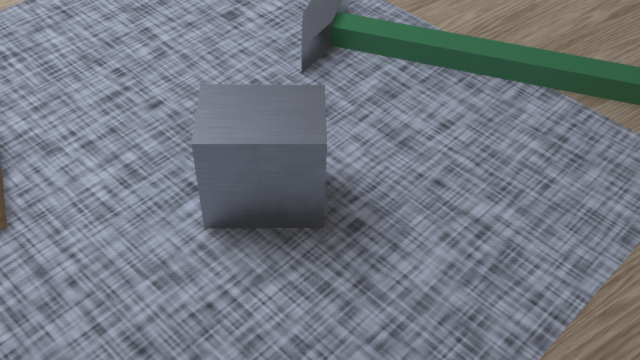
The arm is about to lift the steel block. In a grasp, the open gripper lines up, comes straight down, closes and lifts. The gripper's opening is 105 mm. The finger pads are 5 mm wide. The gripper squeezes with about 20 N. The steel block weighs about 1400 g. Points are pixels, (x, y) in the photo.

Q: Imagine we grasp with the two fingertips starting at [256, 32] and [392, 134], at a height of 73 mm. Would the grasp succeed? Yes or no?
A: No
